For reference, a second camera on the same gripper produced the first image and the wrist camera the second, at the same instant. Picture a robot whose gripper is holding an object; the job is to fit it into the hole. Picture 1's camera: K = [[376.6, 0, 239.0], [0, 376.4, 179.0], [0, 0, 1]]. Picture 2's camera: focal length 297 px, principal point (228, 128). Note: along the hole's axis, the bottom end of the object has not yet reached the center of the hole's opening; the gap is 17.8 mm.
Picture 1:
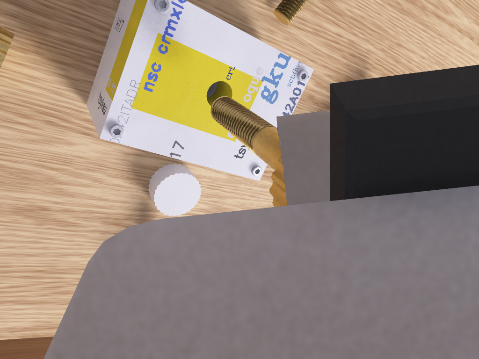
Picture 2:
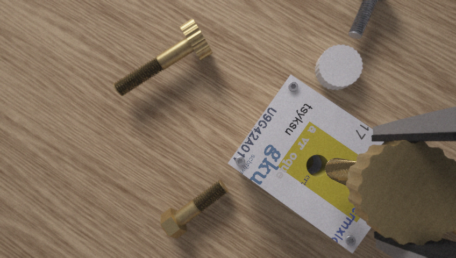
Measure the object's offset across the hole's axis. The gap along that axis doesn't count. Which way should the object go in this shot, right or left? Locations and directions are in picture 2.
It should go left.
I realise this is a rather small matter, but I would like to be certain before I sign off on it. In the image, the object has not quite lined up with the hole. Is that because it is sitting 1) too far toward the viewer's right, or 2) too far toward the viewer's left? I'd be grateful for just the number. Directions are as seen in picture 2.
1
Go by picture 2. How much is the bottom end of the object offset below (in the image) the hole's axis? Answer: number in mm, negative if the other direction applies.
+0.4
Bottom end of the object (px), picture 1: (223, 109)
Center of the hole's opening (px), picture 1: (219, 95)
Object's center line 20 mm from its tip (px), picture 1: (243, 124)
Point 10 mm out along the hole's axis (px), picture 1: (228, 101)
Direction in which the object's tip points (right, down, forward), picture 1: [-0.43, -0.45, 0.78]
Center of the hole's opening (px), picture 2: (317, 165)
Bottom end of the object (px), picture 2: (336, 169)
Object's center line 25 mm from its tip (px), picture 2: (351, 173)
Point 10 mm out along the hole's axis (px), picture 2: (321, 166)
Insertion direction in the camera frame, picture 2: [0.09, 0.05, 0.99]
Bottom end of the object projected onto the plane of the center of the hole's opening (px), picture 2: (327, 166)
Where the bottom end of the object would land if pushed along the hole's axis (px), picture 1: (207, 97)
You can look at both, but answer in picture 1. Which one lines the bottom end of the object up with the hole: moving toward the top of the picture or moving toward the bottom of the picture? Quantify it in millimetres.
Up, 0.4 mm
